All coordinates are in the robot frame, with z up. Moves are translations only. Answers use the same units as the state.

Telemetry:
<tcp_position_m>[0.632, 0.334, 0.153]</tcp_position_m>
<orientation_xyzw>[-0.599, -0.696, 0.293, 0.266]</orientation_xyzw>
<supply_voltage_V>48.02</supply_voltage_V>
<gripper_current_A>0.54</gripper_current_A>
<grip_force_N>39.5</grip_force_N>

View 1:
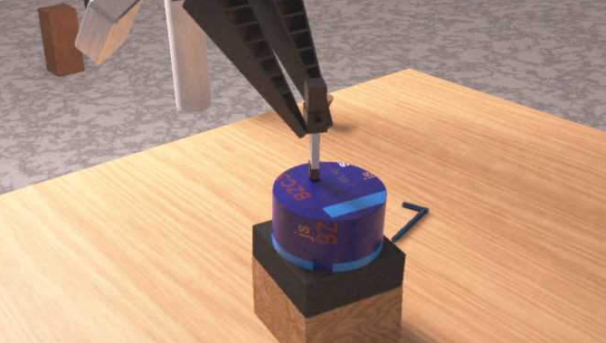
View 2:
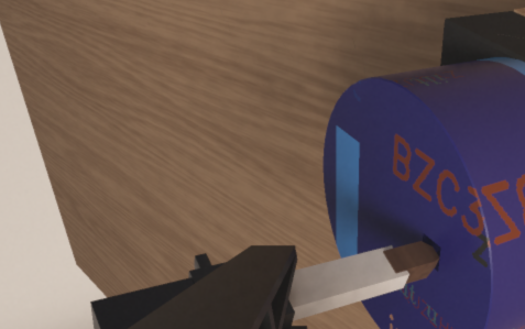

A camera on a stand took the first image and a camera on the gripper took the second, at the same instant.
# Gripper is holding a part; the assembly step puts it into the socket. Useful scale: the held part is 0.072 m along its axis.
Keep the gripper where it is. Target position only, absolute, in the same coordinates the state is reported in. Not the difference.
[0.632, 0.334, 0.153]
